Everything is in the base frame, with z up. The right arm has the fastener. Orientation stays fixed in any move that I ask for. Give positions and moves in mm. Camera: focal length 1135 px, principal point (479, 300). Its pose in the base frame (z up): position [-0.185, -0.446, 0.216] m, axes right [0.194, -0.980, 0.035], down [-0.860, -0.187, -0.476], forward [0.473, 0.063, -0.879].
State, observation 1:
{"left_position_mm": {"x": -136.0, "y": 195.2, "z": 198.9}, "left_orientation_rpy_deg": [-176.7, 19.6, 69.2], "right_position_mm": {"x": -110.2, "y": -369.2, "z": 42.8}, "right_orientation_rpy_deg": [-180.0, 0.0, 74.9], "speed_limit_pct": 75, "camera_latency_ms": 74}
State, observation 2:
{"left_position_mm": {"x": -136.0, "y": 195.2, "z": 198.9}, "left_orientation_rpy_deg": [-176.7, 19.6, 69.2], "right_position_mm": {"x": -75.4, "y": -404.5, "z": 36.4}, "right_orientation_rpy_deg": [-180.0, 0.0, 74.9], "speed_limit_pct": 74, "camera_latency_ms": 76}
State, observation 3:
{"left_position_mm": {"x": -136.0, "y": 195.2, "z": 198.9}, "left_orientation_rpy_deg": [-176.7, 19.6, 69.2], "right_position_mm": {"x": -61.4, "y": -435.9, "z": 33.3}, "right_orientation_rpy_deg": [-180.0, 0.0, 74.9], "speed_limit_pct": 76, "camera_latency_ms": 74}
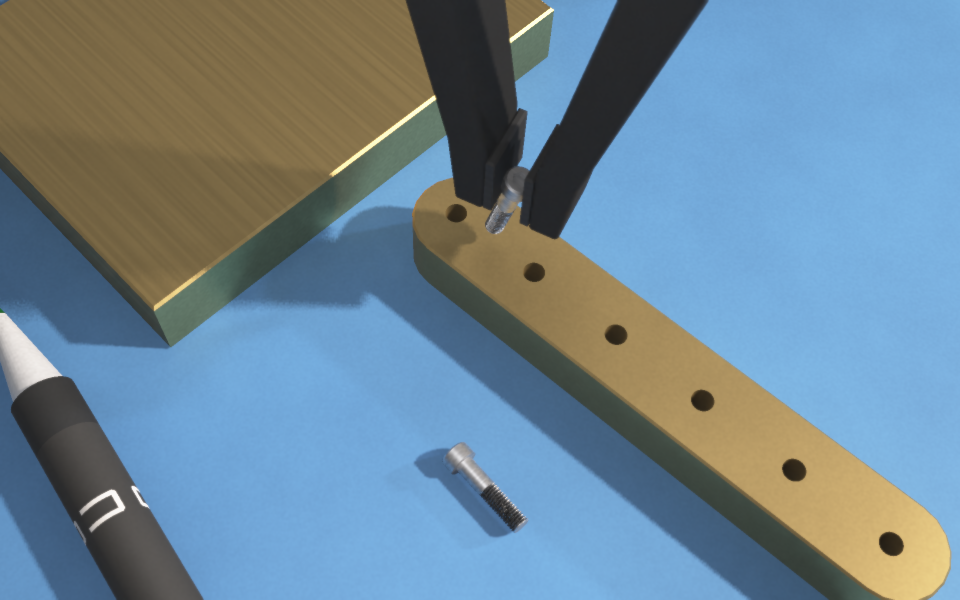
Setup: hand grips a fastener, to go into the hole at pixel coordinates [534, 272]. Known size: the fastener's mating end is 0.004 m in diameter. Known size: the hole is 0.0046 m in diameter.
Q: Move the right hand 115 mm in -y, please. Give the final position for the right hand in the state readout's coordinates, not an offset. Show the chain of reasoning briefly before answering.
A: Now at {"x": -61.4, "y": -435.9, "z": 33.3}
Move by {"x": 0.0, "y": -115.0, "z": 0.0}
x: -61.4 + 0.0 = -61.4
y: -435.9 - 115.0 = -550.9
z: 33.3 + 0.0 = 33.3
=> {"x": -61.4, "y": -550.9, "z": 33.3}
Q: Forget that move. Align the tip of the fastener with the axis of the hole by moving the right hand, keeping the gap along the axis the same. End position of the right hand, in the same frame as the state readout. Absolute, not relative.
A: {"x": -67.6, "y": -445.7, "z": 33.3}
